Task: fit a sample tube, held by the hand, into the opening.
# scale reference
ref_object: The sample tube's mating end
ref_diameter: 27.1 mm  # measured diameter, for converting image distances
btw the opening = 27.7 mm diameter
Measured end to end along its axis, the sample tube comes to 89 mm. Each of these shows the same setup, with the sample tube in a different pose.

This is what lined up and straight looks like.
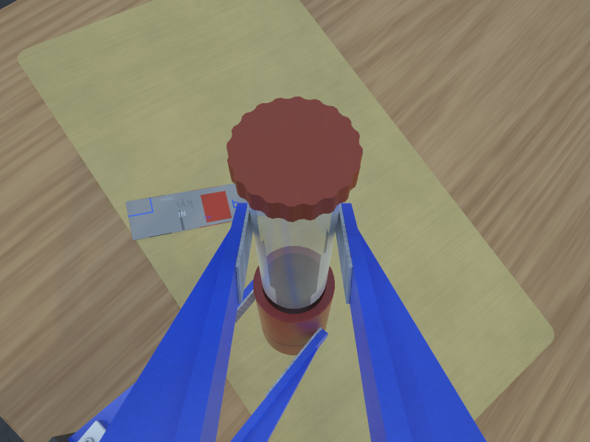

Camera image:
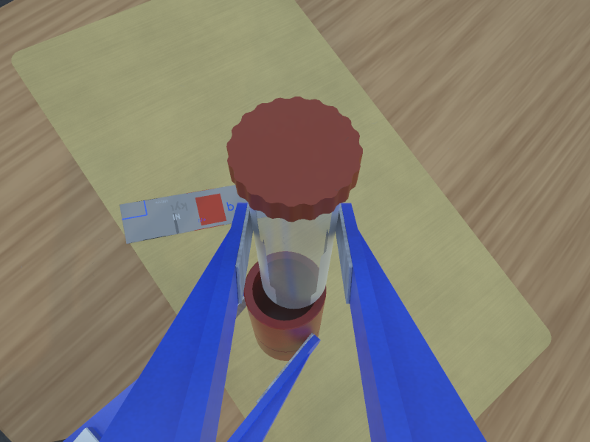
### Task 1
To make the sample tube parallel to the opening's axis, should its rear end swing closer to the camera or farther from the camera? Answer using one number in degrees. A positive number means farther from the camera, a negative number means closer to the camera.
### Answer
0

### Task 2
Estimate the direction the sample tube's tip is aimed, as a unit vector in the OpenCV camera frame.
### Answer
[0.00, 0.47, 0.88]

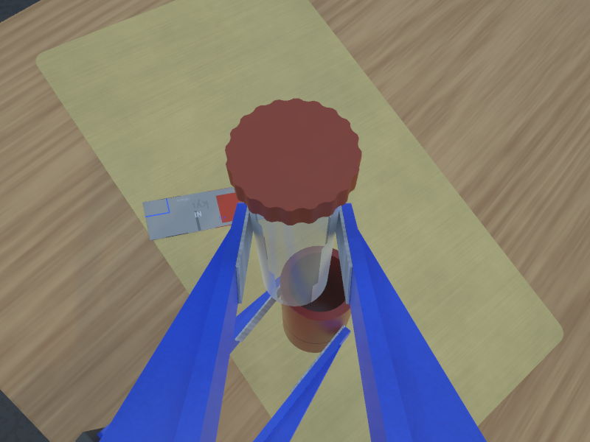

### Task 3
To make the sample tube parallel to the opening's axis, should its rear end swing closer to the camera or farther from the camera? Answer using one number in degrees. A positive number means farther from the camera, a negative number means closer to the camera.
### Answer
+1

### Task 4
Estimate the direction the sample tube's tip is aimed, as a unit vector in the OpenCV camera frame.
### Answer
[0.00, 0.45, 0.89]

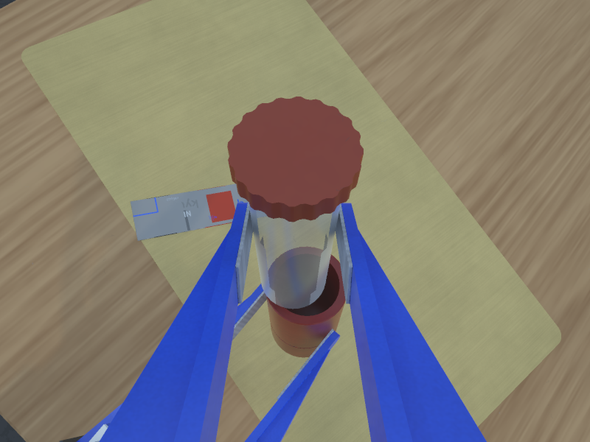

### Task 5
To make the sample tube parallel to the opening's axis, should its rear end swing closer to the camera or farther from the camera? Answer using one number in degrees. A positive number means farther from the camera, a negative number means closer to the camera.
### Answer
0

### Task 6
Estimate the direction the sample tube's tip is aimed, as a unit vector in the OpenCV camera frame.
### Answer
[-0.01, 0.47, 0.88]
